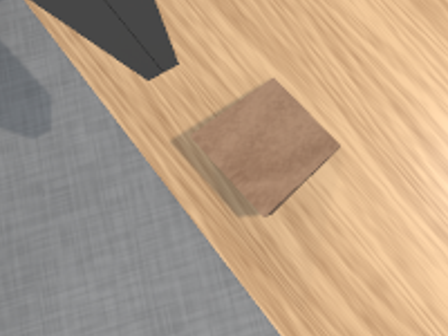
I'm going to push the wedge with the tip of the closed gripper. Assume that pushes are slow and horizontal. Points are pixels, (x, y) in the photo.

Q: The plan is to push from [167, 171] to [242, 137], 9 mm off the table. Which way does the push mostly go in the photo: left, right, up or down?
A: right

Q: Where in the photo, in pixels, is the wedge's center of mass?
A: [261, 152]

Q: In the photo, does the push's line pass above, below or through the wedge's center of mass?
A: Above it

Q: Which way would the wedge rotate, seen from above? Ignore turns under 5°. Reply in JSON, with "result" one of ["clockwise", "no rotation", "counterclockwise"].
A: {"result": "clockwise"}
